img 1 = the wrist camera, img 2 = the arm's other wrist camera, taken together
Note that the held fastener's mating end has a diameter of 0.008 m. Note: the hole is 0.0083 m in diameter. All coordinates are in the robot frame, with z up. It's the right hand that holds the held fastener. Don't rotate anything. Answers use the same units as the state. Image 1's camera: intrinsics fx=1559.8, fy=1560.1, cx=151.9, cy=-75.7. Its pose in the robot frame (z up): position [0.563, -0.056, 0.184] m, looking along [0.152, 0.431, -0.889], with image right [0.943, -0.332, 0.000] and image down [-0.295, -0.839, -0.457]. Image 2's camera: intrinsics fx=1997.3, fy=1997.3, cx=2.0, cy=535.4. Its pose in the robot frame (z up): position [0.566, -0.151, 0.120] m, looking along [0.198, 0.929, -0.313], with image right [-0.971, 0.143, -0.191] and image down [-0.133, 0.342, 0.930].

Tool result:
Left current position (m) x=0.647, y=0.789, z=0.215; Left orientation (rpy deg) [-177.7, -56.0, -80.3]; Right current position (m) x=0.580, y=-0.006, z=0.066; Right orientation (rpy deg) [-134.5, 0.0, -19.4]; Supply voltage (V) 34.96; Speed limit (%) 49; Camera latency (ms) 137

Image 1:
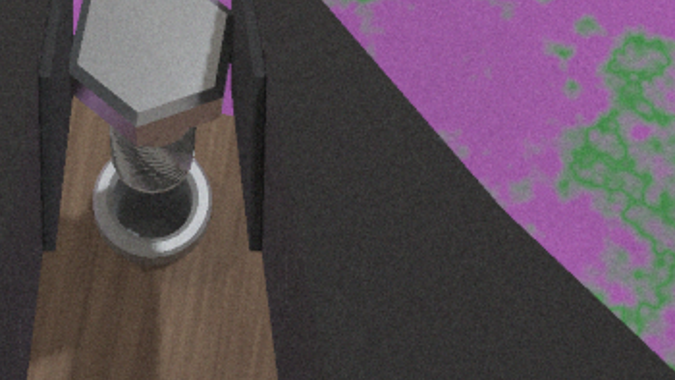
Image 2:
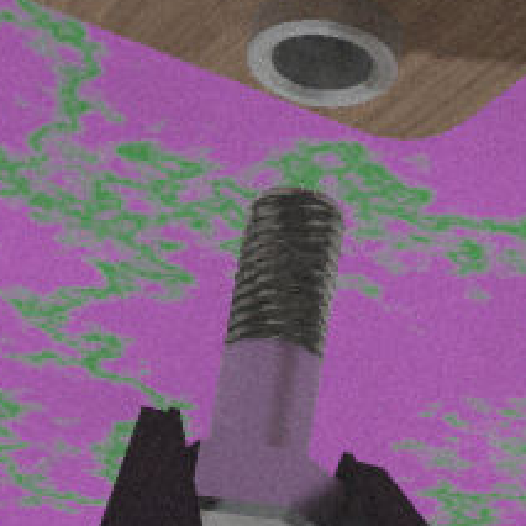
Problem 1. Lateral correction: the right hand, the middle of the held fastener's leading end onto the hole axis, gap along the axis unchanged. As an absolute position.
x=0.580, y=-0.006, z=0.066
